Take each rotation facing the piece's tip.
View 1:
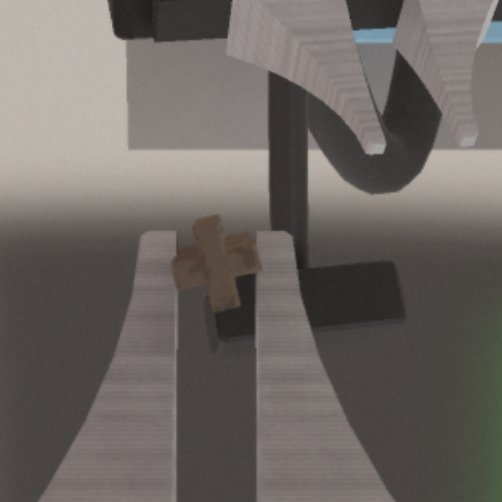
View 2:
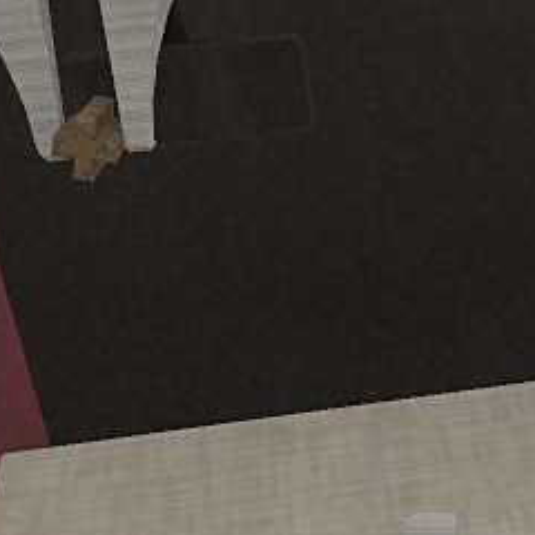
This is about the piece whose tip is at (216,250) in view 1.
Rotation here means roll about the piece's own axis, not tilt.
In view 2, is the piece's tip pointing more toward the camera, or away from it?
toward

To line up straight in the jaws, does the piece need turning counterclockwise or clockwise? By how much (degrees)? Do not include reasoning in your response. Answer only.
counterclockwise, 14°

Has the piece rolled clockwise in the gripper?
yes
